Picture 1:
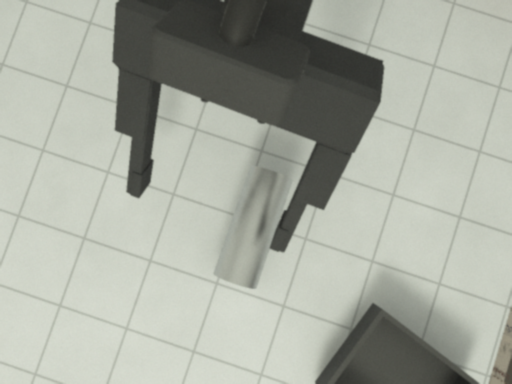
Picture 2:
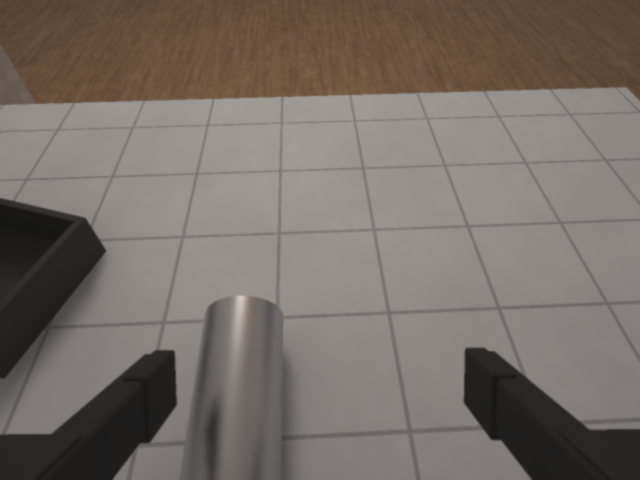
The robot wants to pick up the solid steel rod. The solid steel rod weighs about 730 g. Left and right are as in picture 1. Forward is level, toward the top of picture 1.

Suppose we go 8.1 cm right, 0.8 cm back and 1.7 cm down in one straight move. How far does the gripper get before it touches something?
About 7.3 cm
